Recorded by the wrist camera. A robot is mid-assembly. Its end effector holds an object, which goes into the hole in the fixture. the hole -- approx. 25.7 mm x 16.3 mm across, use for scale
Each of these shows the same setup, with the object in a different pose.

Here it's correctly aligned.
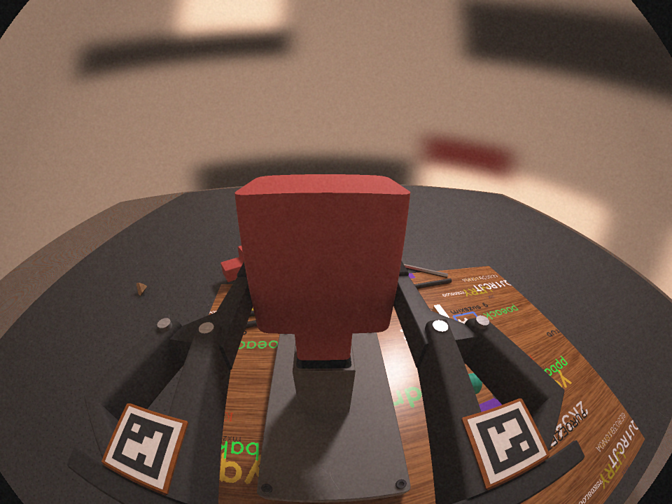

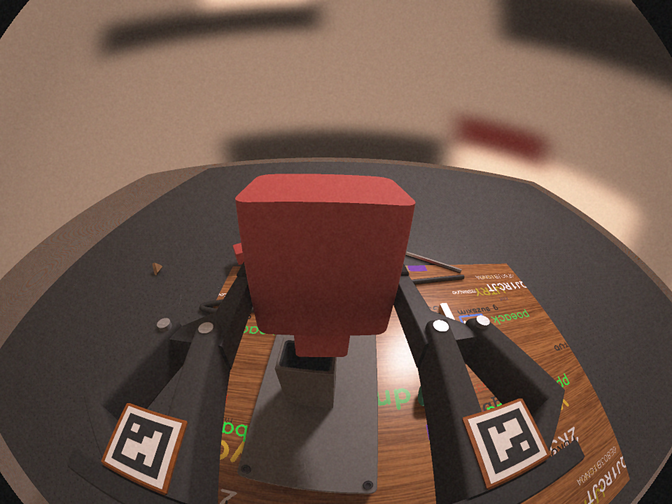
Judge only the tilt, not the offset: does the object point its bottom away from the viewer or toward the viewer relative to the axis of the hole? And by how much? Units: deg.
Toward, 2°
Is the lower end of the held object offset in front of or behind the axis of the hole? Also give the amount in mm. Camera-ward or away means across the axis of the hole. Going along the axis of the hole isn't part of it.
Behind, 0.1 mm
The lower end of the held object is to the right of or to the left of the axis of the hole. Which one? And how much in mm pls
Right, 8.1 mm
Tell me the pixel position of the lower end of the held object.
(321, 345)
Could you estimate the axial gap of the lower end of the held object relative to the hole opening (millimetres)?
8.4 mm

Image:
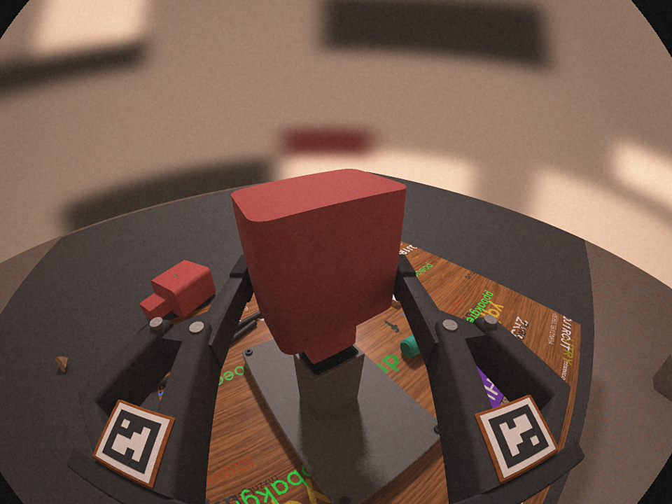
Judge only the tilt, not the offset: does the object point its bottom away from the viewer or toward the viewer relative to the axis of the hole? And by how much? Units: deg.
Away, 5°
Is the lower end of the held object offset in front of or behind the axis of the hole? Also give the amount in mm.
Behind, 2.9 mm
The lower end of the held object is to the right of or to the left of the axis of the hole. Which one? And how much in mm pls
Left, 0.8 mm
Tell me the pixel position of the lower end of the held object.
(327, 344)
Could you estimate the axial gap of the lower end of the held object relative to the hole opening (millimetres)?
4.1 mm
